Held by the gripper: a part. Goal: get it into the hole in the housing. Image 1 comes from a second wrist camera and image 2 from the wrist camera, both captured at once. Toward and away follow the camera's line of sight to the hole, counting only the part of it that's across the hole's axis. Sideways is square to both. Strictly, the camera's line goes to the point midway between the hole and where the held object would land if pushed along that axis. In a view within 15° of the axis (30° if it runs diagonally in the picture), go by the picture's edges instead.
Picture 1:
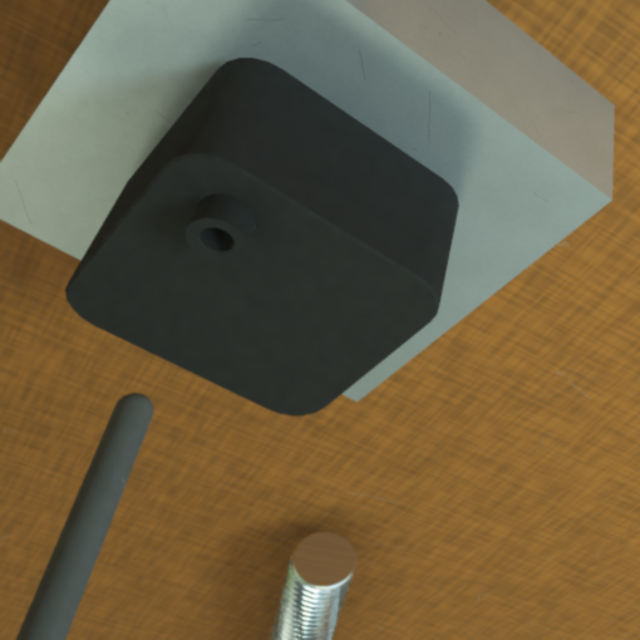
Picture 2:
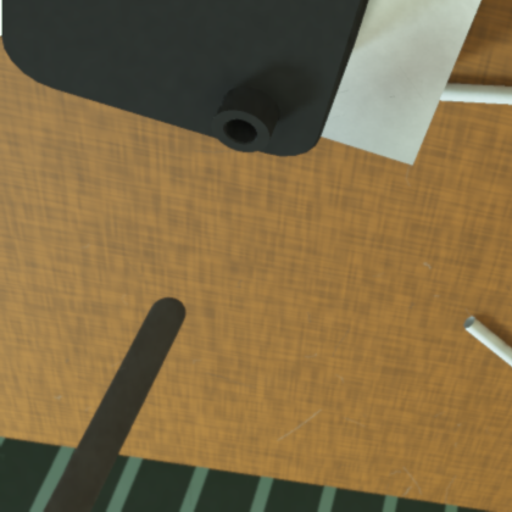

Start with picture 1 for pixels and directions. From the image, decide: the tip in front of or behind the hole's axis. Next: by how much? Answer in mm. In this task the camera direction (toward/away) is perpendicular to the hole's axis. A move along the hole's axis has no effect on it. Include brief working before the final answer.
Picture 1: tip at (139, 396), hole at (216, 240)
Picture 2: tip at (174, 301), hole at (240, 131)
Let g be the gap along the axis, d the offset away from picture 1's camera, and s the offset to the right in picture 1
s ≈ -0.6 mm
In picture 1 it looks 21.1 mm out along the axis: 0.73 g + 0.68 d = 21.1
In picture 2 it looks 23.5 mm out along the axis: 0.72 g - 0.65 d + 0.23 s = 23.5
Solving: g = 30.9 mm, d = -2.1 mm
Answer: 2.1 mm in front
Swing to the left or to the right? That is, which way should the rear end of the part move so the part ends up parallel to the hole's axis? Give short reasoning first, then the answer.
Tip at (139, 396)
20 mm back along its center line: (79, 545)
If it were straight, that would be at (73, 542)
The difference has a component of 7.1 px to the right
At about 10.13 px/mm, that's 7.1 / 10.13 = 0.7 mm
Its rear end leans asin(0.7 / 20) = 2° that way, so its tip points to the left
Answer: Left
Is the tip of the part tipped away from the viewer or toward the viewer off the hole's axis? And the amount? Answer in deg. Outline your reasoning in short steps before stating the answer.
If it were straight, the part would be seen about 56° from end-on
It's seen about 57° from end-on
Its rear end leans 57 - 56 = 1° away from the viewer, so its tip points toward the viewer
Answer: 1° toward
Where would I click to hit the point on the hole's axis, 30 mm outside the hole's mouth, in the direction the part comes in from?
(143, 402)
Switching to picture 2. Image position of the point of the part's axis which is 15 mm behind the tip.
(124, 399)
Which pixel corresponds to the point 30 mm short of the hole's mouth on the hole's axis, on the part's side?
(169, 285)
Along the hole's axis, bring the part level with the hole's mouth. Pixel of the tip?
(245, 142)
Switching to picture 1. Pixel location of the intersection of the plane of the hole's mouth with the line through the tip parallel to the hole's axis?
(216, 229)
